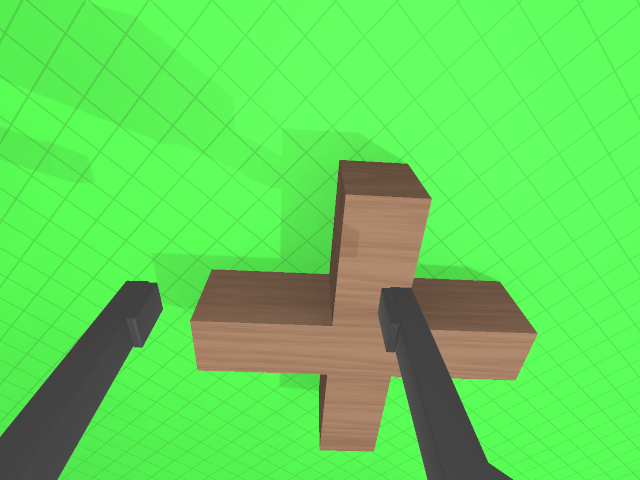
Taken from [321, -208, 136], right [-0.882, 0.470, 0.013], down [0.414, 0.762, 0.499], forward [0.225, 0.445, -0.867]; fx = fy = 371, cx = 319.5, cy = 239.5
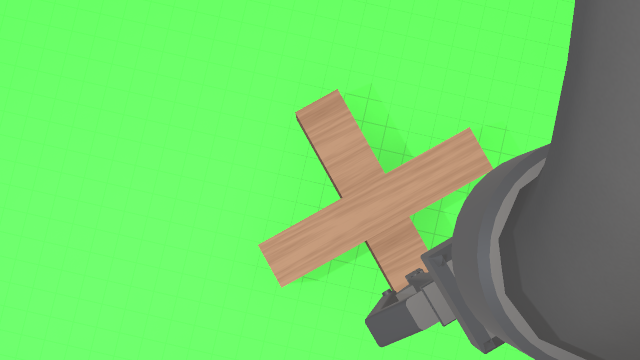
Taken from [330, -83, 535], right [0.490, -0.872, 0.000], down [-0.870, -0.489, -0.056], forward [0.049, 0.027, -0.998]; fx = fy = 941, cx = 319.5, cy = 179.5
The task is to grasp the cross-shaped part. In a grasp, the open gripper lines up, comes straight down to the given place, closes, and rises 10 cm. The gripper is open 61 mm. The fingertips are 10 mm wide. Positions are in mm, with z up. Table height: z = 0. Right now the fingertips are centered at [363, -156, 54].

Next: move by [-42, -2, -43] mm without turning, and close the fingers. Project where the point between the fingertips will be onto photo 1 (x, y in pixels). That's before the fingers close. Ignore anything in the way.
[382, 171]

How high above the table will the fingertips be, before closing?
11 mm

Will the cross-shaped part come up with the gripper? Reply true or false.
true

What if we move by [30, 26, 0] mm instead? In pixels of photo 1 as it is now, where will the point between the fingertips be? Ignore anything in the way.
[236, 387]

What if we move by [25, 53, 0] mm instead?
[288, 426]

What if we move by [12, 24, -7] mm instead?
[280, 347]

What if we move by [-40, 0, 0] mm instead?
[403, 239]

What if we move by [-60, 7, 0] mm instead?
[487, 228]

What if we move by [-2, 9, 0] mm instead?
[293, 318]
